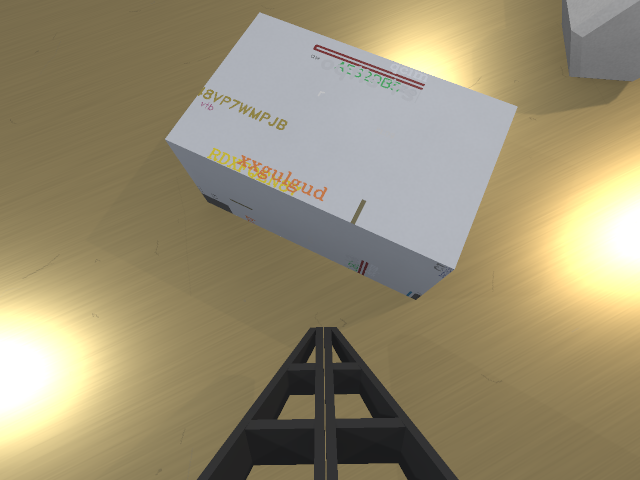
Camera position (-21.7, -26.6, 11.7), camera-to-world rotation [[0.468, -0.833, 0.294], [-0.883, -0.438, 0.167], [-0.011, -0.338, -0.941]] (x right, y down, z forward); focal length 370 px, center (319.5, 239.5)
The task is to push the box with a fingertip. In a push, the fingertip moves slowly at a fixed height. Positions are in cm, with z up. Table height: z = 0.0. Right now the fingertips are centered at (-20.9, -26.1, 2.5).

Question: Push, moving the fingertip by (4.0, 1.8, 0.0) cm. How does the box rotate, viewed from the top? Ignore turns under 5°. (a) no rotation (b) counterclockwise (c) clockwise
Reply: a
